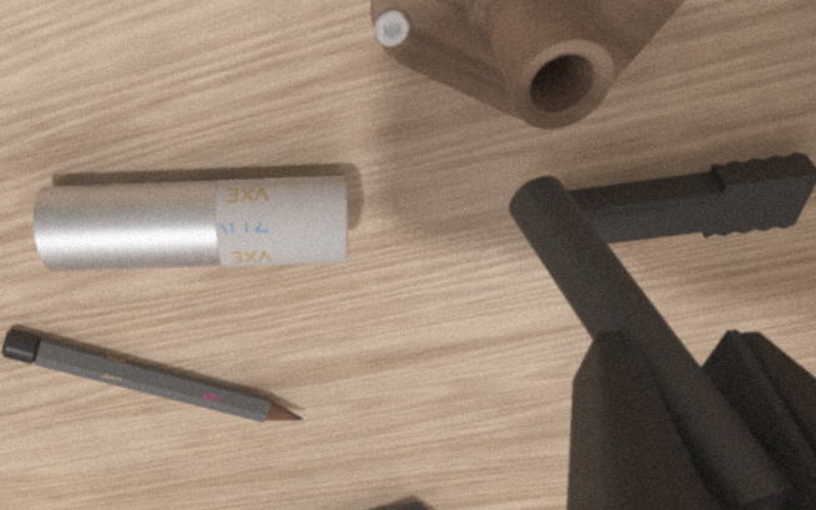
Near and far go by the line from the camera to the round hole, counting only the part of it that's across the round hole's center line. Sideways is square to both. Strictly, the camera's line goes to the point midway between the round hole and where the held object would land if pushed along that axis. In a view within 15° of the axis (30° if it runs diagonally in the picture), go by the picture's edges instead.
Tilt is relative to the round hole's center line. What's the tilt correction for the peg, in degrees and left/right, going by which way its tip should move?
10.7° right
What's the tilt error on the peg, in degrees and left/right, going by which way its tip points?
10.7° left
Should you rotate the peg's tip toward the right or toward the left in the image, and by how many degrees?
Toward the right, 10.7°
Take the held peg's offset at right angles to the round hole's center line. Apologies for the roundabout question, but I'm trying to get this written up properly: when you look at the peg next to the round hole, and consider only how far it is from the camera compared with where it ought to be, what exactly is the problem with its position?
It's too far from the camera
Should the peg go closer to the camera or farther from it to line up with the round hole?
Closer
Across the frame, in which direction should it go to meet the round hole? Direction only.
right
